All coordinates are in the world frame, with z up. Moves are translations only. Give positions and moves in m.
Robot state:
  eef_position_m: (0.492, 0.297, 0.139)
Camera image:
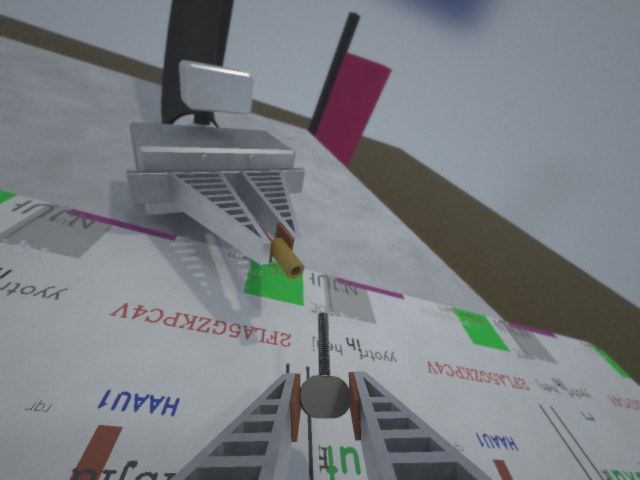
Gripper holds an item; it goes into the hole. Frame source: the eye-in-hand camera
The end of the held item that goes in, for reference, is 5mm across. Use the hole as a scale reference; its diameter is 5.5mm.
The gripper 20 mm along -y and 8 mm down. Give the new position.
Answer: (0.492, 0.277, 0.131)
